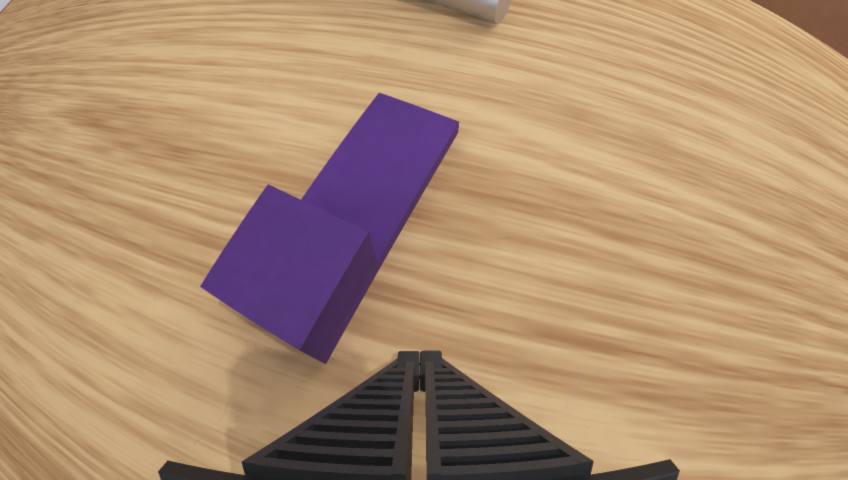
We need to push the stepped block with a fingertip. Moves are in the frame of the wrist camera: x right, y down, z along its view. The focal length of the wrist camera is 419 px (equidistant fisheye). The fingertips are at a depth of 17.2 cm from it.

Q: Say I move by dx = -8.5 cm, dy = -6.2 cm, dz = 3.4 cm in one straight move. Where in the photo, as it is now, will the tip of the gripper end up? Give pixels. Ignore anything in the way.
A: [258, 217]

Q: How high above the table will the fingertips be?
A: 0.2 cm

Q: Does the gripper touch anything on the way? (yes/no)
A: yes

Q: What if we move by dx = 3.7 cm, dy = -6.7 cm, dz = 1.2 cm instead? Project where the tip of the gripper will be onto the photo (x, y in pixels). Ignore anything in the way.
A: [503, 203]

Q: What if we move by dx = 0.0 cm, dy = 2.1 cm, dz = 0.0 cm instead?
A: [420, 404]
